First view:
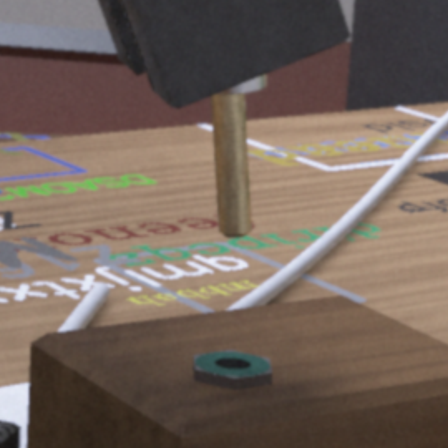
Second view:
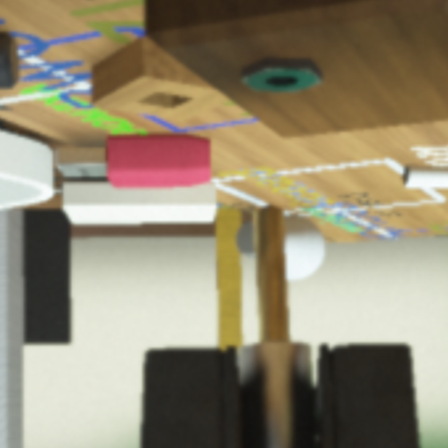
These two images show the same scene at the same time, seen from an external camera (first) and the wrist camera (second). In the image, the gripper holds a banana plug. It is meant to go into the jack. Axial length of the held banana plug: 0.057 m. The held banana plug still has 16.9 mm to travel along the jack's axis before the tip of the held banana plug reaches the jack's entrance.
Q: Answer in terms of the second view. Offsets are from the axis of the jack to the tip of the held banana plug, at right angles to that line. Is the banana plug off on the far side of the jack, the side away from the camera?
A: No
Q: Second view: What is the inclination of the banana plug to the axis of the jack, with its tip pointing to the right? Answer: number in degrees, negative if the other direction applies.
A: -1.4
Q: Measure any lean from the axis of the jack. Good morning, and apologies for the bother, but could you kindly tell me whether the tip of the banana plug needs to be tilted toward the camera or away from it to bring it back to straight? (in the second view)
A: Toward
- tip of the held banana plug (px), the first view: x=235, y=235
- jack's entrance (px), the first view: x=232, y=363
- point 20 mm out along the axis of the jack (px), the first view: x=243, y=205
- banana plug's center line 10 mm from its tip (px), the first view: x=231, y=153
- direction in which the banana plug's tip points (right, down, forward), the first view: [0.06, 0.97, 0.24]
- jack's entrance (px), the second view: x=281, y=80
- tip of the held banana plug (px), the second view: x=268, y=208
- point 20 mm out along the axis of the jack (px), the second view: x=285, y=233
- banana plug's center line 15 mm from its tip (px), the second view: x=273, y=323
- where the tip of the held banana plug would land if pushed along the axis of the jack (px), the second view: x=265, y=78
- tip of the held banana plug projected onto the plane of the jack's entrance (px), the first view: x=226, y=369
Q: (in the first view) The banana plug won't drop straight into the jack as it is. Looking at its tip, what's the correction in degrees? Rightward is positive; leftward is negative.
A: -6.8°
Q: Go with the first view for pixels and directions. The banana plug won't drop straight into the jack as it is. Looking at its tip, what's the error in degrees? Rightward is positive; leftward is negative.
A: +6.8°
